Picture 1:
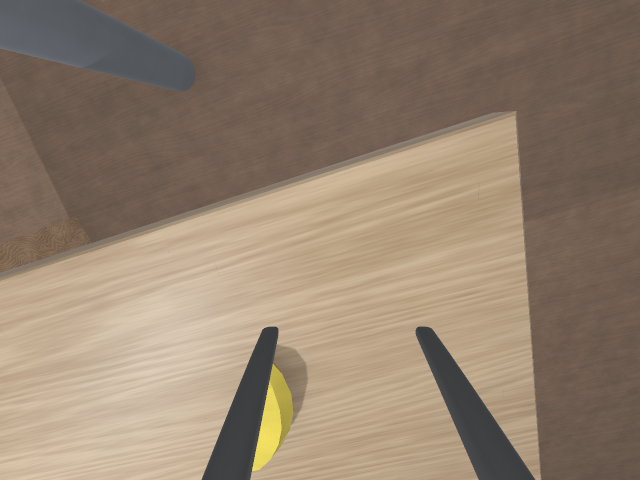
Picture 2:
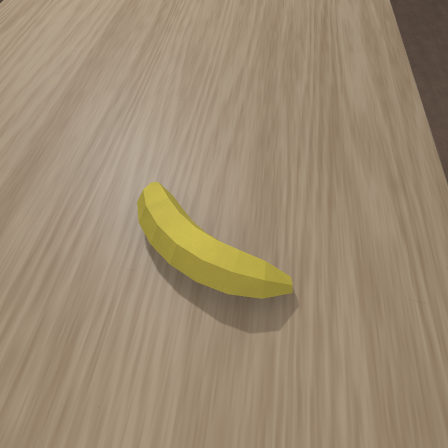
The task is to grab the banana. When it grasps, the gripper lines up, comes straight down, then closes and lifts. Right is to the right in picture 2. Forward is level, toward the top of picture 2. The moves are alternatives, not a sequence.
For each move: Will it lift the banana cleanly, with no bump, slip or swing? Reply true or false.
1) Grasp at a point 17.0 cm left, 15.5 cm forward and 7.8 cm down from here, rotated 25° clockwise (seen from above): false
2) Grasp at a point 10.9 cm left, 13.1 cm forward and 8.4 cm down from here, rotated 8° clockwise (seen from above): false
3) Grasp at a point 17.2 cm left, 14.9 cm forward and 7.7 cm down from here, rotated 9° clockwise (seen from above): false
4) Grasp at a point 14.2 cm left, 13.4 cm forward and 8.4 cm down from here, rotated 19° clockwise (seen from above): true
